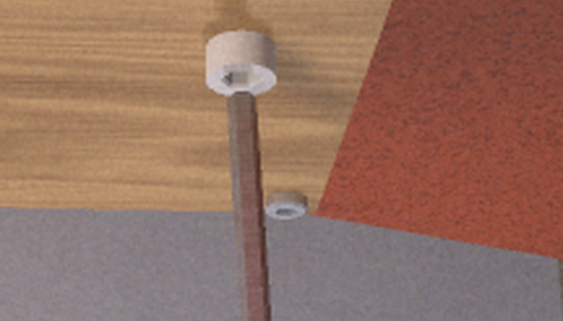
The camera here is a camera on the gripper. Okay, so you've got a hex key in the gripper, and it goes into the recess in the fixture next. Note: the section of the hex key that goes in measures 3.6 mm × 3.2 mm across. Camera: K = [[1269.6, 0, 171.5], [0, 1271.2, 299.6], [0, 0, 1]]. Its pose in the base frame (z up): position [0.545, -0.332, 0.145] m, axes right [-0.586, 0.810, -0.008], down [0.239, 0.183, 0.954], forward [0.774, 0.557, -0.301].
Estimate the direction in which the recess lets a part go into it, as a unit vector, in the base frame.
[0.00, 0.00, -1.00]

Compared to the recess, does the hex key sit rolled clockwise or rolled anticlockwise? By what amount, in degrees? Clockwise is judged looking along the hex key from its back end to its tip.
Unclear from this view: somewhere between 29° clockwise and 12° anticlockwise. A closer look or another angle would help.

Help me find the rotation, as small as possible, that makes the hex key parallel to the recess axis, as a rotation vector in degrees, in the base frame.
[2, 2, 0]

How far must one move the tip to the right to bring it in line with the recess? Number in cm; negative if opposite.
0.00

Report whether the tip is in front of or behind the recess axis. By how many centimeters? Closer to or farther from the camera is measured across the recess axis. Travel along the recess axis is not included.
0.08 cm behind

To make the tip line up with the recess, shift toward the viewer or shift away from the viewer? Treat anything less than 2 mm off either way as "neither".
neither

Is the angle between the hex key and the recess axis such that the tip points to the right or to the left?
left
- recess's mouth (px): (241, 80)
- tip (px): (241, 96)
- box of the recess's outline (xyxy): [224, 73, 257, 87]
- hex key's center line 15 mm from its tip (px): (248, 211)
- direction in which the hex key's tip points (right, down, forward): [-0.04, -0.95, 0.30]
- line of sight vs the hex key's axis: 64°
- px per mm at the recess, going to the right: 8.2
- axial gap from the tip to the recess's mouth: 0.18 cm
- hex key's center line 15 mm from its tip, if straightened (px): (242, 211)
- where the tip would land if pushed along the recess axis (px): (241, 83)
